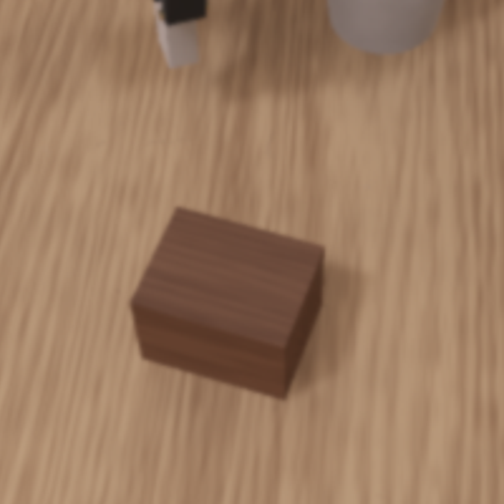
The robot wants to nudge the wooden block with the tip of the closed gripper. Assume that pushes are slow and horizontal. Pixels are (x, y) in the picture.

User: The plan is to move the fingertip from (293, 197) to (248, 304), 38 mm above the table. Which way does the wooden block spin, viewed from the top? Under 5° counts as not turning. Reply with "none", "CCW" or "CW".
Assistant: CW
